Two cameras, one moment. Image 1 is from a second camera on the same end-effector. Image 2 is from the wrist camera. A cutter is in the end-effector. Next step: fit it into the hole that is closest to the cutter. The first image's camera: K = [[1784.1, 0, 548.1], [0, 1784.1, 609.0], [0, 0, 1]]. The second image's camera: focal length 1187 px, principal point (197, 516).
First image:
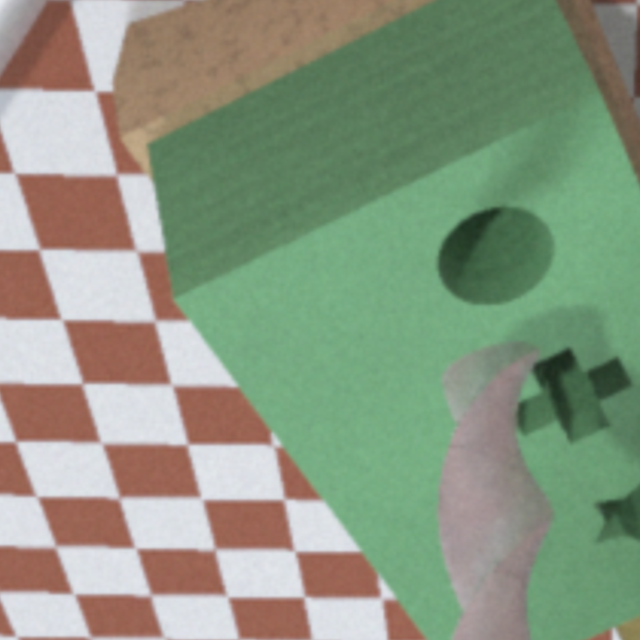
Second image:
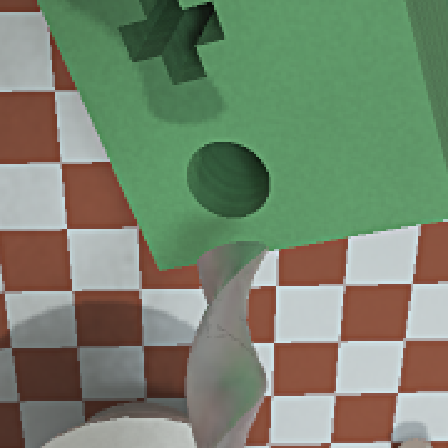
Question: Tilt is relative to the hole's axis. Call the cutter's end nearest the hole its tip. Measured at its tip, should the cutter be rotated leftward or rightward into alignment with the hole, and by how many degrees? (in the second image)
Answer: Rightward, 13°
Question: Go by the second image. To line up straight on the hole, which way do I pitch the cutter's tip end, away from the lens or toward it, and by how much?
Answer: Away from the lens, 3°
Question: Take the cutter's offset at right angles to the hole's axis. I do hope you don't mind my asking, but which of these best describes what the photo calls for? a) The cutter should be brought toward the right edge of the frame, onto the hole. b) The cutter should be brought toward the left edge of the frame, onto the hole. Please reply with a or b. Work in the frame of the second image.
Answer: b
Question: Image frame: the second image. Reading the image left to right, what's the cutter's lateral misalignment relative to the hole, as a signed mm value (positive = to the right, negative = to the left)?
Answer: +4 mm
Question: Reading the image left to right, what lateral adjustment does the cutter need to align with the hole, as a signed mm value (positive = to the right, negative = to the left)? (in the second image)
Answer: -4 mm
